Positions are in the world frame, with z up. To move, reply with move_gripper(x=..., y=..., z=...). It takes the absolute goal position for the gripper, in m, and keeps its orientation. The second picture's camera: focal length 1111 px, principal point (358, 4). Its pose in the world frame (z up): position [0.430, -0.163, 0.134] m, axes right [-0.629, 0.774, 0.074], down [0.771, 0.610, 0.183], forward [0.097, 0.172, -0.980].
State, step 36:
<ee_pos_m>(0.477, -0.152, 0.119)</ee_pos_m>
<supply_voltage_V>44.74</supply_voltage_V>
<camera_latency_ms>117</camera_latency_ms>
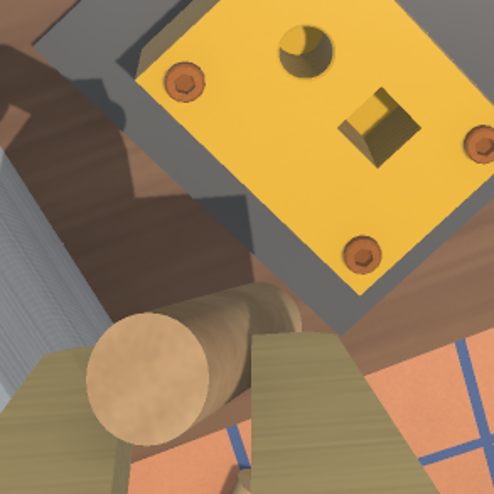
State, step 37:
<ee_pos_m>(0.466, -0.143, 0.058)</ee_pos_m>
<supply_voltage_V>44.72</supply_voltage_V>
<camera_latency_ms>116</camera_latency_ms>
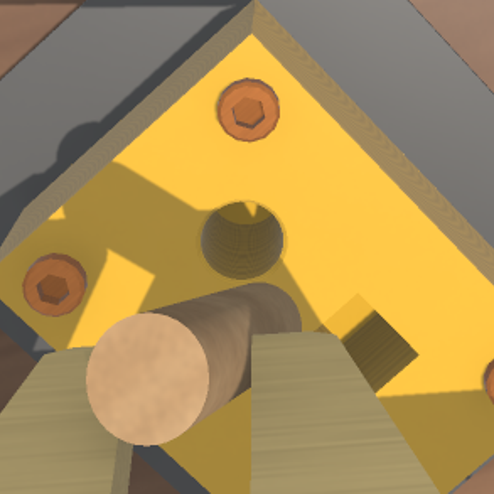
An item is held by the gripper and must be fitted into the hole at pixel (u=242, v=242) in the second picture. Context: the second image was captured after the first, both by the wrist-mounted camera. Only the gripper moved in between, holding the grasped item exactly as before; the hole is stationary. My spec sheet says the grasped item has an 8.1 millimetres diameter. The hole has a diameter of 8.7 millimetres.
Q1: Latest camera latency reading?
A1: 116 ms

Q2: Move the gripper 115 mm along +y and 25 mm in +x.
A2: move_gripper(x=0.491, y=-0.028, z=0.058)

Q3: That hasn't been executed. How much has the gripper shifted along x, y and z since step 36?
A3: (-0.011, 0.009, -0.061)

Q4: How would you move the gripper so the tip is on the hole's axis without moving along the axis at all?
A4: move_gripper(x=0.466, y=-0.146, z=0.058)
